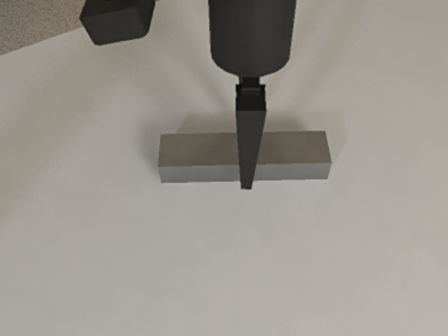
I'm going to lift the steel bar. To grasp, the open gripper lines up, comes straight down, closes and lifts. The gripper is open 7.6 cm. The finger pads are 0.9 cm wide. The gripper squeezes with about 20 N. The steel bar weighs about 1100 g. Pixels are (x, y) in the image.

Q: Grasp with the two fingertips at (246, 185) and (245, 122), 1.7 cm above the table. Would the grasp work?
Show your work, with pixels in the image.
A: Way in: clear.
The fingers overlap it by 0.7 cm from their tips.
Width at the pads: 3.8 cm
Once gripped, the pads press on it head-on.
Weight: about 1100 g
Center of mass: (244, 156), 0.1 cm horizontally from the middle of where it's gripped
The pads can hold that.
Answer: Yes.
